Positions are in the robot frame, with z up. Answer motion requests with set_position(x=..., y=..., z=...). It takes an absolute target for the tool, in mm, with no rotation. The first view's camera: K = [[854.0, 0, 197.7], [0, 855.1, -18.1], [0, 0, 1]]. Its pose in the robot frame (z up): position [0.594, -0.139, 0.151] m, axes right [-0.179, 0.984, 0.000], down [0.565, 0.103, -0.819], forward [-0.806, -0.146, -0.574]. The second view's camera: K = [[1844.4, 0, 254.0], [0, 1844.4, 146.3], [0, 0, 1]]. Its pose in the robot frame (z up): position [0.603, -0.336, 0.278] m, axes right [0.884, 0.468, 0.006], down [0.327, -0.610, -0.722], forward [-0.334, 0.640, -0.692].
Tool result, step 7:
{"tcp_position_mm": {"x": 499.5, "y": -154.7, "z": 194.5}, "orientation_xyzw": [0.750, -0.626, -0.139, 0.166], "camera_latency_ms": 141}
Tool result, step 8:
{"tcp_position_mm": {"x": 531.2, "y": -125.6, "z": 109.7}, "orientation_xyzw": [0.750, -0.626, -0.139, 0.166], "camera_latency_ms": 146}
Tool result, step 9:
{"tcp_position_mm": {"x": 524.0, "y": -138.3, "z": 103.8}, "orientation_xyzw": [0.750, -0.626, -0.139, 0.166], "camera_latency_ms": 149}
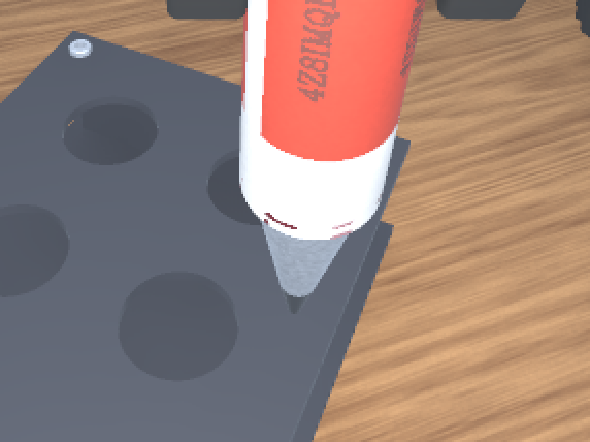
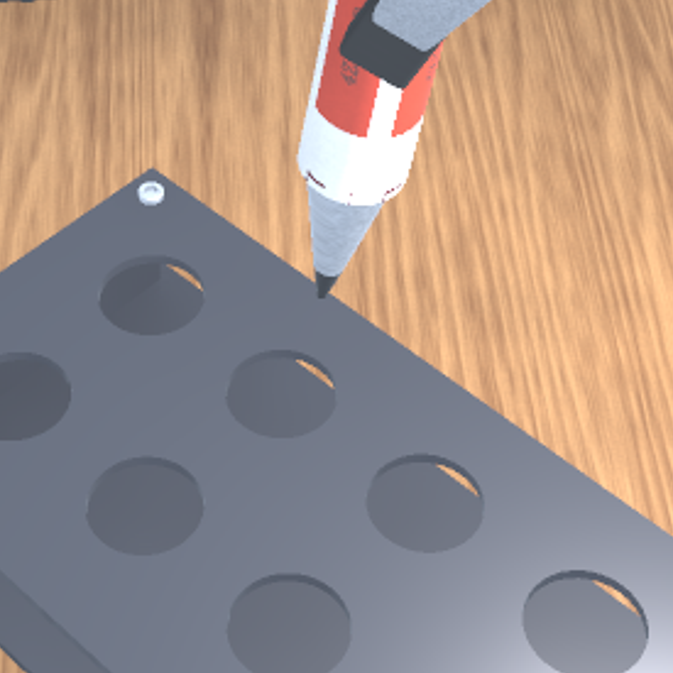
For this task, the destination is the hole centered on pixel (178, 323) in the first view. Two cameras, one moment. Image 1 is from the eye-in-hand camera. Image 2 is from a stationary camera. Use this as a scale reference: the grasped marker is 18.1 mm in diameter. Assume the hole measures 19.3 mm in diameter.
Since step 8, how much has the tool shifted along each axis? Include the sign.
{"x": -7.2, "y": -12.7, "z": -5.9}
